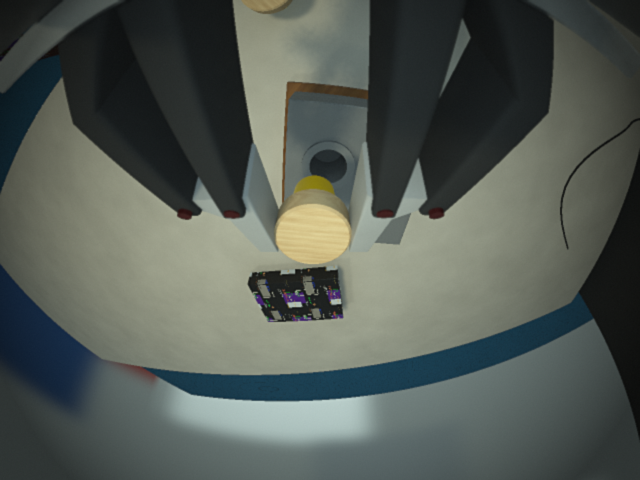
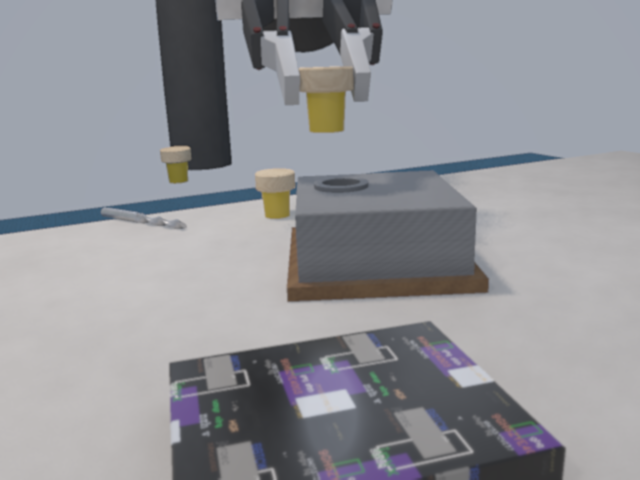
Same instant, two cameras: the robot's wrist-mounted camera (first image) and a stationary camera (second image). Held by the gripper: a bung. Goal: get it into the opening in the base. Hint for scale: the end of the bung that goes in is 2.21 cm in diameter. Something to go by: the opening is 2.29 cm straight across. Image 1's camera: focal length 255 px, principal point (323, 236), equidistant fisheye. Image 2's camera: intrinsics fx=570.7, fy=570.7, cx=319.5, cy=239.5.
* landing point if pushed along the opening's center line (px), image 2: (328, 183)
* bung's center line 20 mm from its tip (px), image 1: (313, 216)
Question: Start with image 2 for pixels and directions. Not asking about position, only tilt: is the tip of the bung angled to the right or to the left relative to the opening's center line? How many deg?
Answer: 0.6° left
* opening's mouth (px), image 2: (341, 182)
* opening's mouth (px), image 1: (328, 167)
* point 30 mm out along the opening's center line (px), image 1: (329, 191)
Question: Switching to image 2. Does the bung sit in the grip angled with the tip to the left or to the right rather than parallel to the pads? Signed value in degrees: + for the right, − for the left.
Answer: -0.6
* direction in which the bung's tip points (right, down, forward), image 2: [0.03, 0.95, 0.30]
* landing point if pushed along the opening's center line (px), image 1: (315, 168)
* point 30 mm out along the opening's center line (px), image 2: (339, 130)
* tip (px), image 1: (314, 193)
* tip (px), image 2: (326, 131)
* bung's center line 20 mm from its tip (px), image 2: (325, 95)
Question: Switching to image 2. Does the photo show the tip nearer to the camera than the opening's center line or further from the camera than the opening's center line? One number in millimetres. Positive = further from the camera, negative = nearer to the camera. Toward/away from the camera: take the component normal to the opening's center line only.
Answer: -1.9
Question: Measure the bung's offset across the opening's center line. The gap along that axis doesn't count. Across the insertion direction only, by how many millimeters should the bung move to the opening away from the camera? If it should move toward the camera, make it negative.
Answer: +1.9 mm
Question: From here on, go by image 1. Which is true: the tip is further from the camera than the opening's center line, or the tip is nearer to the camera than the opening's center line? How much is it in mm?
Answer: 0.9 mm further
